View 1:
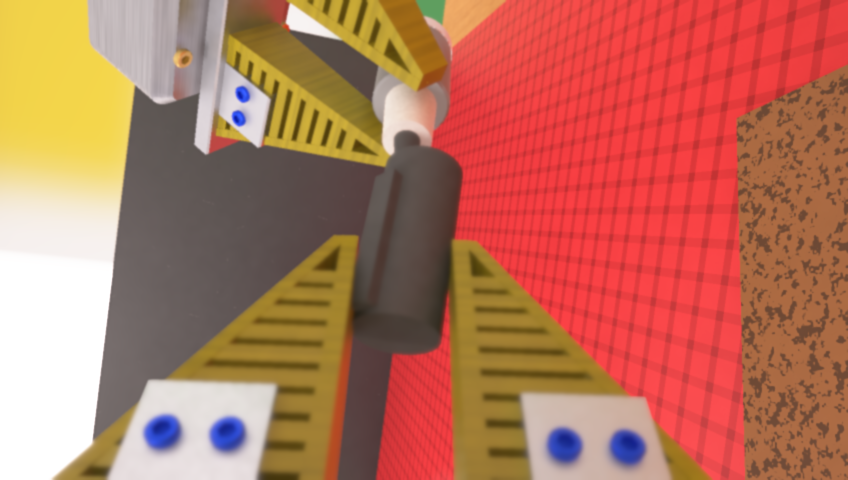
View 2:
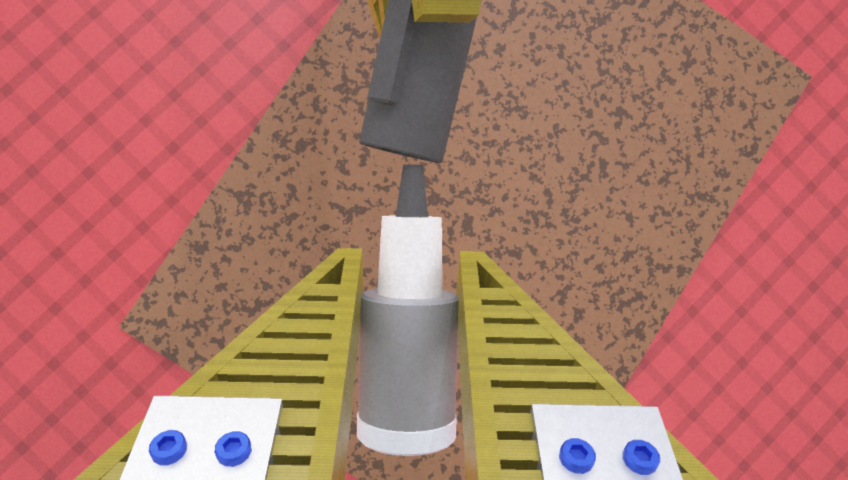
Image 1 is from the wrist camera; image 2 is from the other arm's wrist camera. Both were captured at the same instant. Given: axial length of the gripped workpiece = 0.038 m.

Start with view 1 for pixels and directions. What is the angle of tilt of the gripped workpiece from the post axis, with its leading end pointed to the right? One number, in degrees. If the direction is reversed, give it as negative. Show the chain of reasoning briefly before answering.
Leading end at (424, 171)
30 mm back along its center line: (402, 296)
If it were straight, that would be at (416, 279)
The difference has a component of 12.1 px to the left
At about 5.61 px/mm, that's 12.1 / 5.61 = 2.2 mm
Its back end leans asin(2.2 / 30) = 4° that way, so its leading end points to the right
Answer: 4
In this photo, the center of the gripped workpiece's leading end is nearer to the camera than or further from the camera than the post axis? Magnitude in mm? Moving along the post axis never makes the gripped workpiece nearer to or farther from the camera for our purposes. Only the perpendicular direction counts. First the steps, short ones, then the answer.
View 1: leading end at (424, 171), post at (403, 168)
View 2: leading end at (400, 153), post at (413, 164)
Let g be the gap along the axis, d the offset away from view 1's camera, and s the offset to the right in view 1
s ≈ 4.3 mm
In view 1 it looks 0.2 mm out along the axis: 0.63 g + 0.78 d - 0.02 s = 0.2
In view 2 it looks 2.1 mm out along the axis: 1.0 g - 0.01 d - 0.04 s = 2.1
Solving: g = 2.3 mm, d = -1.5 mm
Answer: Nearer, 1.5 mm
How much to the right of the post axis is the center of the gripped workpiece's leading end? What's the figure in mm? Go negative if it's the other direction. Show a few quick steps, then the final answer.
Leading end at (424, 171), post at (403, 168)
Gap along the axis ≈ 2.2 mm
Pushed straight on, it lands at (424, 164)
Its miss has a component of 20.5 px to the right
Scale that way ≈ 4.74 px/mm
Offset = 20.5 / 4.74 = 4.3 mm
Answer: 4.3
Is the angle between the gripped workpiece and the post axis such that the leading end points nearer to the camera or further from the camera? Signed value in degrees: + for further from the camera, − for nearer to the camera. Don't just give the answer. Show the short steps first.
If it were straight, the gripped workpiece would be seen about 39° from end-on
It's seen about 50° from end-on
Its back end leans 50 - 39 = 11° further from the camera, so its leading end points nearer to the camera
Answer: -11
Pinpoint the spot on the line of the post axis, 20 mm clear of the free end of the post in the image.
(396, 234)
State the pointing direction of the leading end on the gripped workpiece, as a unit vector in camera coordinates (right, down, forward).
[0.14, -0.83, 0.54]
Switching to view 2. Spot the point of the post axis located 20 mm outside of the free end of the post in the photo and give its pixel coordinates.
(415, 53)
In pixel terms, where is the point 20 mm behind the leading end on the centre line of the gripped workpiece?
(424, 47)
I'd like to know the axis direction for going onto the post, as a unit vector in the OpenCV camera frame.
[-0.03, 1.00, 0.09]
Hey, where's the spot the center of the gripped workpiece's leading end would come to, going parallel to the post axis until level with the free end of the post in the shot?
(400, 165)
